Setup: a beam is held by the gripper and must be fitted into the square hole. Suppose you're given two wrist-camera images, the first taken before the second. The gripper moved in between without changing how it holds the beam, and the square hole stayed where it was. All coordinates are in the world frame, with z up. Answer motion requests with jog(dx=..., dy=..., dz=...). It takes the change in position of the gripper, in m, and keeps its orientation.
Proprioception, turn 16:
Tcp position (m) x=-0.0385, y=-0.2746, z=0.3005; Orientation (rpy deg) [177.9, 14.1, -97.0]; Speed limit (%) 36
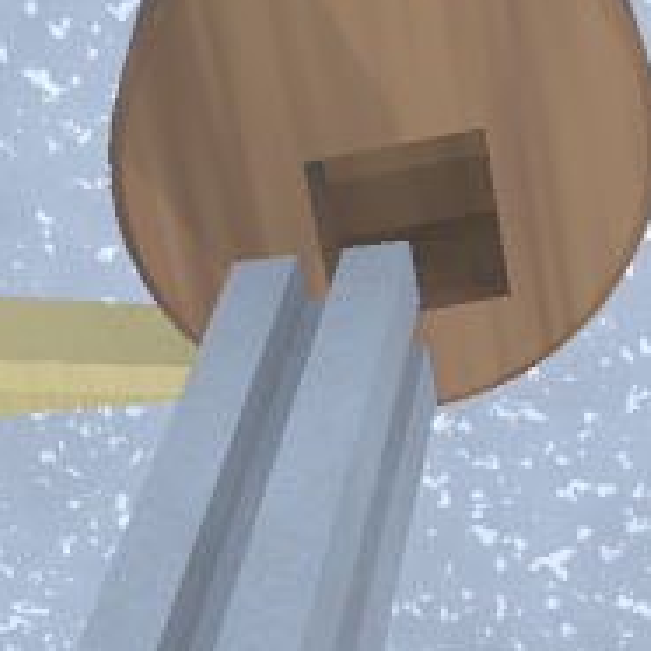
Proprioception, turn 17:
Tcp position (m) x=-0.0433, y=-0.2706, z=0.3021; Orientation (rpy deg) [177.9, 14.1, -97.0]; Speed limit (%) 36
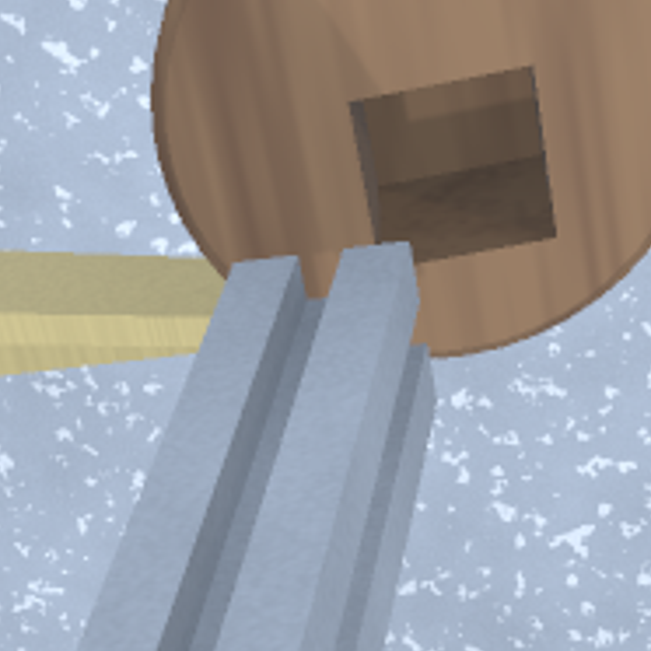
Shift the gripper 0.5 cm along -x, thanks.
jog(dx=-0.0050, dy=0.0000, dz=0.0000)
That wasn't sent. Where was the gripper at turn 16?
x=-0.0385, y=-0.2746, z=0.3005
